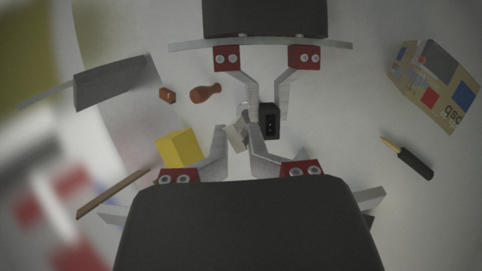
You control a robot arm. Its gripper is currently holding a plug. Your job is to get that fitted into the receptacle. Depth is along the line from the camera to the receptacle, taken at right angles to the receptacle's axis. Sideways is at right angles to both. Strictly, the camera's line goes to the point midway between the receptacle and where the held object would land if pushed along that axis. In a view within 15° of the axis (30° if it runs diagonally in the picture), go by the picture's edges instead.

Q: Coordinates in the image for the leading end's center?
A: (242, 126)
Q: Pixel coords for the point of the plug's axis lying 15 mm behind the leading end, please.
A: (237, 135)
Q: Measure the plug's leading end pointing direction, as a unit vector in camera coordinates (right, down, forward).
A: [0.23, -0.38, 0.90]
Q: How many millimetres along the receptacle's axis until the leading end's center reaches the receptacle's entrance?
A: 2.7 mm
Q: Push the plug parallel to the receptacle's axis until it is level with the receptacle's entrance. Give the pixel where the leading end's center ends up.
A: (242, 125)
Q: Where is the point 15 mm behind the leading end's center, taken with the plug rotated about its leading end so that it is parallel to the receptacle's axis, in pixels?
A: (244, 135)
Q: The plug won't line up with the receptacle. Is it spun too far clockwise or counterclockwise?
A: It's spun 26° too far counterclockwise.
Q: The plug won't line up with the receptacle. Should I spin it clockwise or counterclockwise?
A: Spin it 26° clockwise.
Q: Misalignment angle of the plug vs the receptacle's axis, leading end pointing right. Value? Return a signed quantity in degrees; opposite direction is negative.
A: 15
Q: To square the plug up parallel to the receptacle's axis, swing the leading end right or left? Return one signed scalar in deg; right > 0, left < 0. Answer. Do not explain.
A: -15
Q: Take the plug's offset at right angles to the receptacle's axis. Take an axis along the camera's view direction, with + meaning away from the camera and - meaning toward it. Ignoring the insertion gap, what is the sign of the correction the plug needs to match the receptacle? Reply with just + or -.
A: +
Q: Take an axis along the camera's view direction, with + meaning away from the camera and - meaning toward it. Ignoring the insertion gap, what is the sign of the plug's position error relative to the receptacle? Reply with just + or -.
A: -
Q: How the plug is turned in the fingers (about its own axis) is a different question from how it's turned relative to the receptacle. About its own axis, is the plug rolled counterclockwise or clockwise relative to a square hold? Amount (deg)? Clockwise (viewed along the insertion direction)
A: 26° counterclockwise
